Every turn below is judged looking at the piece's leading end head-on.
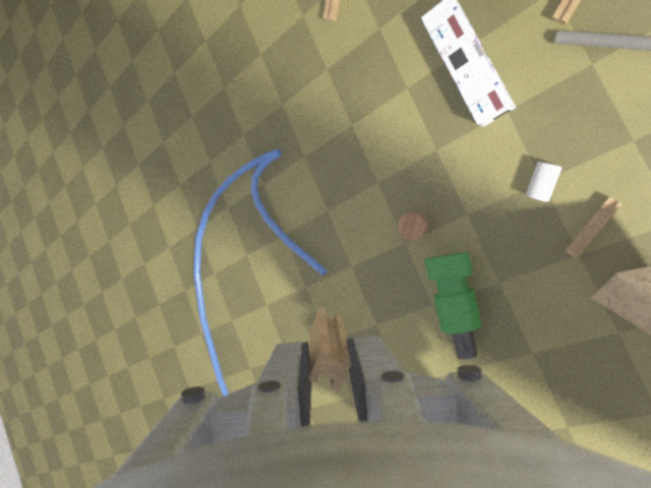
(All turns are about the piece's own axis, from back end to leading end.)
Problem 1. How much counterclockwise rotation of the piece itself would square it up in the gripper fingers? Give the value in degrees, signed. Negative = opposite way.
-27

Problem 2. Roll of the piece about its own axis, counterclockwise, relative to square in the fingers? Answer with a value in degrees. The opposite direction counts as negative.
27
